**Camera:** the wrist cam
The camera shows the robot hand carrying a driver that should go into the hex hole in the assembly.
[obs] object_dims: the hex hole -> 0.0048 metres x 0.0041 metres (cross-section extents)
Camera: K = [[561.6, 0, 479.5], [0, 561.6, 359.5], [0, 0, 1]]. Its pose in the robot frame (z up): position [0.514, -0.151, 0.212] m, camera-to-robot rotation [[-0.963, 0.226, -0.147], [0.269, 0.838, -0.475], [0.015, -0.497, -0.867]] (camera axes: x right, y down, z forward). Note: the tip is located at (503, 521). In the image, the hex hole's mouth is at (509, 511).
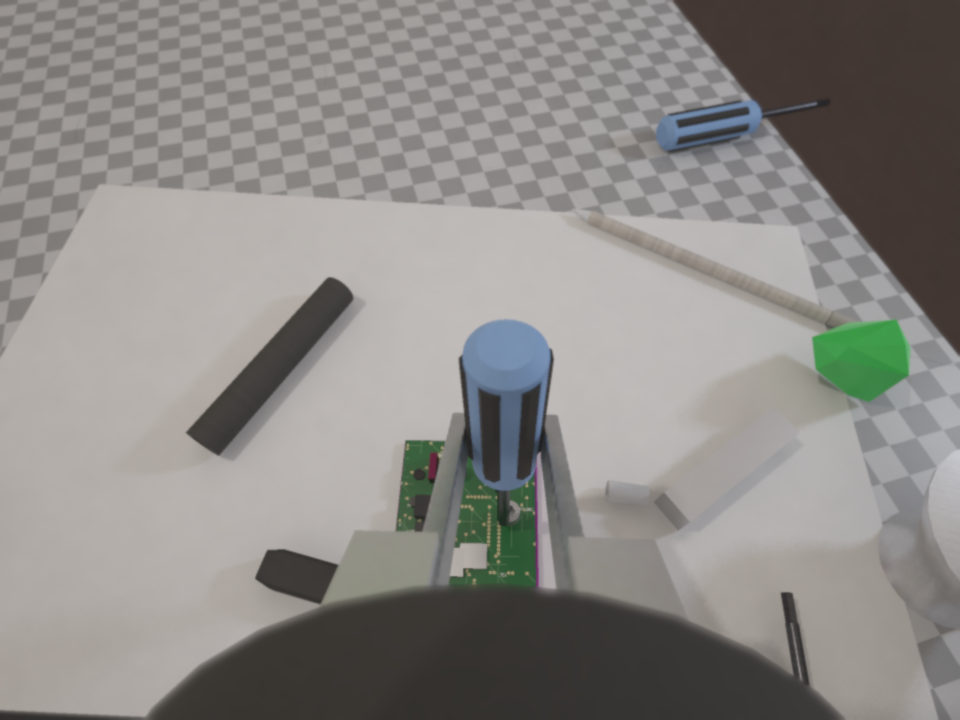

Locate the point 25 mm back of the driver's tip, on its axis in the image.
(503, 496)
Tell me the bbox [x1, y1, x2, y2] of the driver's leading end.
[497, 515, 508, 526]
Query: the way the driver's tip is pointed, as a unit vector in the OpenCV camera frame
[0.03, 0.57, 0.82]
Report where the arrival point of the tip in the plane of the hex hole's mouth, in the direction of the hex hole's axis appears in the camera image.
(503, 521)
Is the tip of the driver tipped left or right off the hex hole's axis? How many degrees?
2 degrees left
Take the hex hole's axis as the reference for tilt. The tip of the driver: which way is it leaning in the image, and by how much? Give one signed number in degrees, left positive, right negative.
2°
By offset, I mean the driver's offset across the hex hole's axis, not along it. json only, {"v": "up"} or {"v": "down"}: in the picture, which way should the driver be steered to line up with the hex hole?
{"v": "up"}
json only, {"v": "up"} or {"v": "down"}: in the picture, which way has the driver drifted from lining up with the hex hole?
{"v": "down"}
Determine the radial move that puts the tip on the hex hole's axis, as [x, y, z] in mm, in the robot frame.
[-3.1, -3.0, 0.2]
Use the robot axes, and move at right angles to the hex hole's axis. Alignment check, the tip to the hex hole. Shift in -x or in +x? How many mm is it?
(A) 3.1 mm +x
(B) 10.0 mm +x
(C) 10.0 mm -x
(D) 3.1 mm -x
D
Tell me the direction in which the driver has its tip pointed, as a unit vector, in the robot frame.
[-0.02, 0.09, -1.00]
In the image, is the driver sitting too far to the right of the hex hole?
No
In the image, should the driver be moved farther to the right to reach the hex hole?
Yes
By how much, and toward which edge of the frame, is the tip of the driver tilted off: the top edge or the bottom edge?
5° toward the bottom edge
